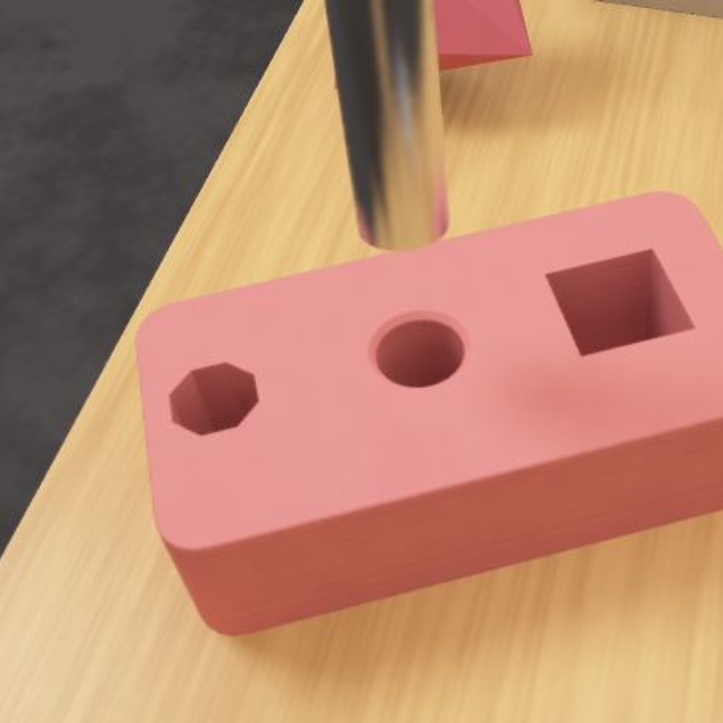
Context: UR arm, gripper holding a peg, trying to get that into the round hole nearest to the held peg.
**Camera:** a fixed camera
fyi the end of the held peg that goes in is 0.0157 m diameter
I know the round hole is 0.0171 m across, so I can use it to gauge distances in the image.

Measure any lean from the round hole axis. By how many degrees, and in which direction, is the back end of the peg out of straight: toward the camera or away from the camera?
7°, away from the camera

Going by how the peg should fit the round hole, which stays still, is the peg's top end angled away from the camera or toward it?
The top end is angled 7 degrees away from the camera.
